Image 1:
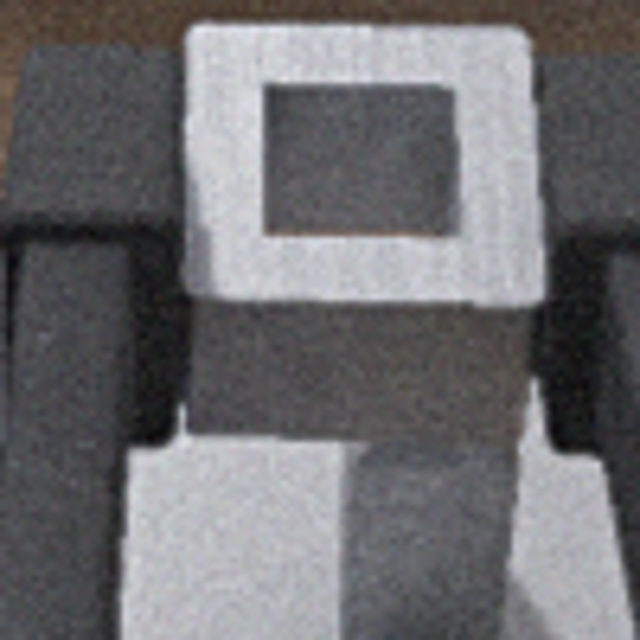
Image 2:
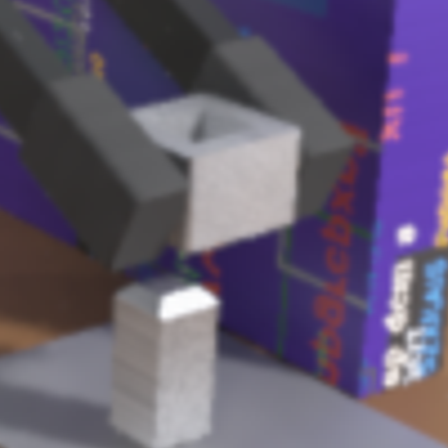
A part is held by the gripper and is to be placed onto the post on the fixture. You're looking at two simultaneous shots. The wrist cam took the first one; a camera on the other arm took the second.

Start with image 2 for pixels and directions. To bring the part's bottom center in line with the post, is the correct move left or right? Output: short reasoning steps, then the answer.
Bottom at (195, 217), post at (166, 285)
Gap along the axis ≈ 8.2 mm
Pushed straight on, it lands at (192, 274)
Its miss has a component of 25.3 px right
Scale that way ≈ 7.52 px/mm
Offset = 25.3 / 7.52 = 3.4 mm
Answer: left
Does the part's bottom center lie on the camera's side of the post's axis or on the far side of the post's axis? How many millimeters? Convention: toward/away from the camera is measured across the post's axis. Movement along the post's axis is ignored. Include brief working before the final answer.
Image 2: bottom at (195, 217), post at (166, 285)
Image 1: bottom at (351, 305), post at (435, 381)
Let g be the gap along the axis, d the offset away from image 2's camera, and s the offset to the right in image 2
s ≈ 3.4 mm
In image 2 it looks 9.2 mm out along the axis: 0.92 g + 0.39 d = 9.2
In image 1 it looks 3.7 mm out along the axis: 0.58 g - 0.66 d + 0.47 s = 3.7
Solving: g = 8.3 mm, d = 4.1 mm
Answer: far side, 4.1 mm
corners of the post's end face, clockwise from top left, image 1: (383, 338), (484, 340), (489, 425), (385, 423)
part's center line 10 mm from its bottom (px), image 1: (358, 193)
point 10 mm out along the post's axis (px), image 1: (445, 276)
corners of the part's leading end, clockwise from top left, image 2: (96, 211), (202, 182), (295, 223), (187, 255)
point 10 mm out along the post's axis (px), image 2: (169, 215)
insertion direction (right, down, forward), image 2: [0.00, 0.89, 0.45]
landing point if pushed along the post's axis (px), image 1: (345, 391)
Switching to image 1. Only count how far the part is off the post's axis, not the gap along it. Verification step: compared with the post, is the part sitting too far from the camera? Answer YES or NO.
NO
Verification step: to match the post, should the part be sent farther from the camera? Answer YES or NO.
YES
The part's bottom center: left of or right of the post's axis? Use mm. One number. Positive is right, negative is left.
-5.1
